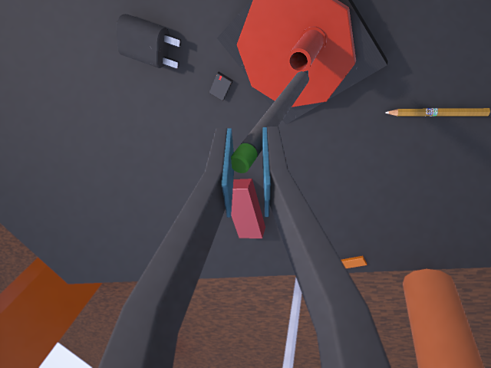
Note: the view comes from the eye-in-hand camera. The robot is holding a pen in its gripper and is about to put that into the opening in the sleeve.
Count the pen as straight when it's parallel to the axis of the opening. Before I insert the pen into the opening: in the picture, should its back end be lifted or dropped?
Dropped
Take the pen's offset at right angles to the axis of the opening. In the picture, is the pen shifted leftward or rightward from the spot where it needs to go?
It's shifted rightward.
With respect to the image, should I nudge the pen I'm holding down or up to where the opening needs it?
up
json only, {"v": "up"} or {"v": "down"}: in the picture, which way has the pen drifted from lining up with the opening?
{"v": "down"}
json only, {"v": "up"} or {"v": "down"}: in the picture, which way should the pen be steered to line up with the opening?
{"v": "up"}
